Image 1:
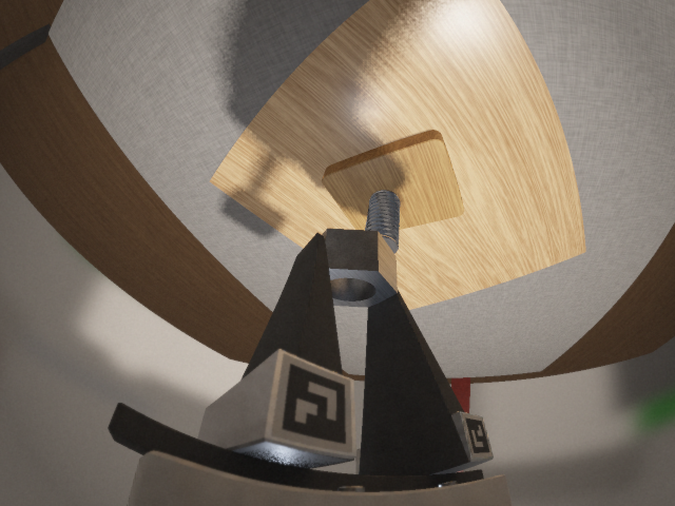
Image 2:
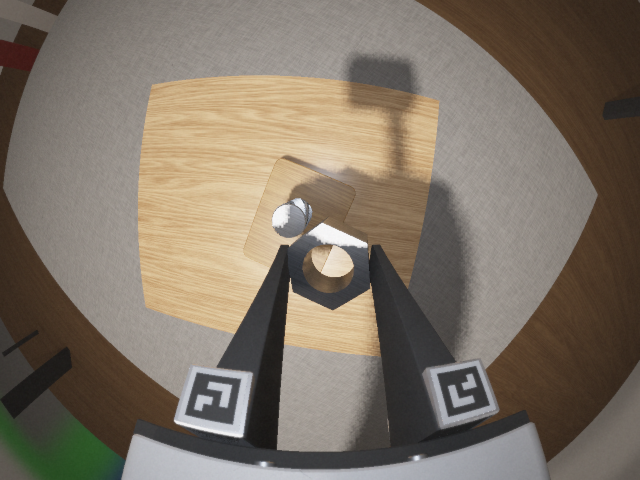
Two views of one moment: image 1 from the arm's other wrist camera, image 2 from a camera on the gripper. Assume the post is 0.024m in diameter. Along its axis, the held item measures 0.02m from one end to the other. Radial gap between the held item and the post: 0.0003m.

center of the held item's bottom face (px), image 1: x=351, y=253
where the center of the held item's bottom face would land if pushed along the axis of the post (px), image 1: x=359, y=211
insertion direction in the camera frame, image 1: [0.18, -0.78, 0.60]
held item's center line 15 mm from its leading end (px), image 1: x=349, y=280
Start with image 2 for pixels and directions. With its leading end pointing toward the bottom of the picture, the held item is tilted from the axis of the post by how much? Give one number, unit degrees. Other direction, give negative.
-0.9
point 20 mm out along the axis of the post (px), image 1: x=377, y=273
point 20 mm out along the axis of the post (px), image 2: x=282, y=226
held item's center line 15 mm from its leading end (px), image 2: x=329, y=265
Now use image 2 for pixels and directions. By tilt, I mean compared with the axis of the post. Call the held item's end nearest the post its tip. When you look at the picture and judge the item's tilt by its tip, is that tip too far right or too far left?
The tip is too far right.
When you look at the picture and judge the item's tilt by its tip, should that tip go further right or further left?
The tip should go further left.
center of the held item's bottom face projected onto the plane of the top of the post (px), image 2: x=334, y=243
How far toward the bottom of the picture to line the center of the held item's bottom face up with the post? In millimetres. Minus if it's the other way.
-14.5
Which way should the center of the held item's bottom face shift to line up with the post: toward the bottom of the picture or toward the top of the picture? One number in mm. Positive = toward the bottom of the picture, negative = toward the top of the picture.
-14.5
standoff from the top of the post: 29.7 mm
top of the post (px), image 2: x=288, y=221
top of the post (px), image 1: x=380, y=247
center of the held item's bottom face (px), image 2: x=333, y=256
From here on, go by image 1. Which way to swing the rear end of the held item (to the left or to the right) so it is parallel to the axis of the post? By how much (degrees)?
6.0° left
